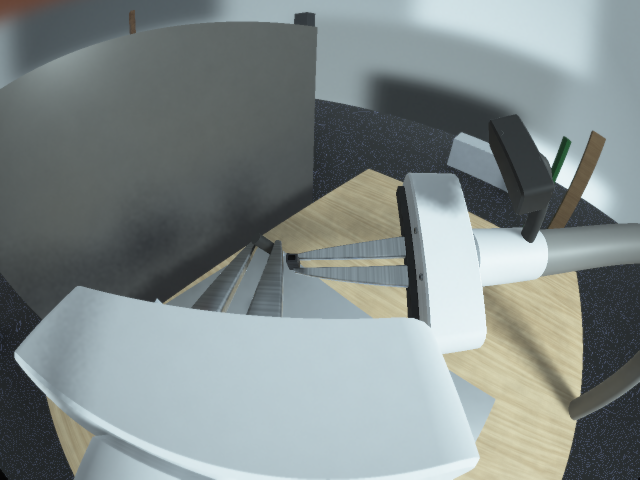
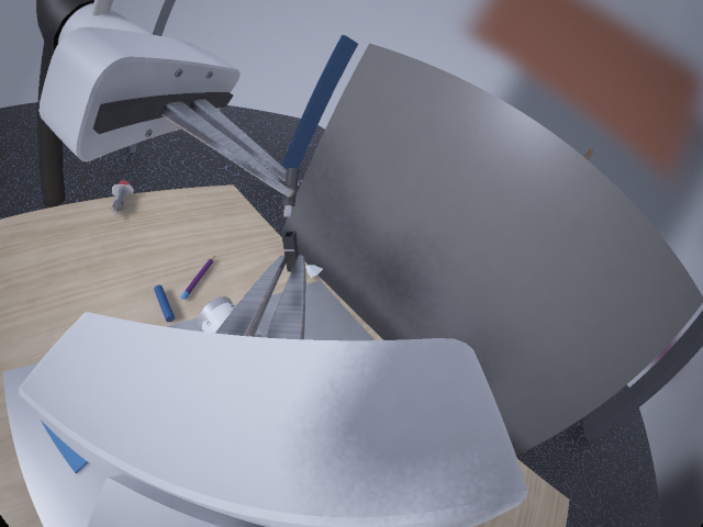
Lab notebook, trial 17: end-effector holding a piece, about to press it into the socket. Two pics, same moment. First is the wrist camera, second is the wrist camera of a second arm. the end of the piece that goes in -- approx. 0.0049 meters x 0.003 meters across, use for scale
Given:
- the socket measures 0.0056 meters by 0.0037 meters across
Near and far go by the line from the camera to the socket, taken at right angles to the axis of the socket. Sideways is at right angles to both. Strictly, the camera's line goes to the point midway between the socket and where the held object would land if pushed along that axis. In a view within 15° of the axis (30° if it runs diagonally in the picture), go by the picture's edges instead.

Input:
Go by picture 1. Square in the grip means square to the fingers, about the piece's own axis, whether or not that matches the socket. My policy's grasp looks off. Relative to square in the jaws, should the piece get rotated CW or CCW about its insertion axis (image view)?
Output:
CW

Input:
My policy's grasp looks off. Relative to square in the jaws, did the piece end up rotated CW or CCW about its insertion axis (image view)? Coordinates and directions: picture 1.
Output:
CCW

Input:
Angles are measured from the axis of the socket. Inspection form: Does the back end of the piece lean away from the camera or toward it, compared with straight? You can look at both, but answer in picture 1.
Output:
The back end leans 19° away from the camera.

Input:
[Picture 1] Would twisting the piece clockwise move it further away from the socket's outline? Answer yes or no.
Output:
No

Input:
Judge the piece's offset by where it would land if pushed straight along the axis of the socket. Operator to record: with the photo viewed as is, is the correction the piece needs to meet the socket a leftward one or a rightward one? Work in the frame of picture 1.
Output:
Rightward

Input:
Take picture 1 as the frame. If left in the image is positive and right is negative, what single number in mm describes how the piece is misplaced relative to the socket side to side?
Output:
+5 mm

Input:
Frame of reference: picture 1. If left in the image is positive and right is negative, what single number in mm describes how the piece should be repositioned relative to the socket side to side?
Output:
-5 mm

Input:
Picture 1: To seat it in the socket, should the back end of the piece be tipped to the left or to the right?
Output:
right
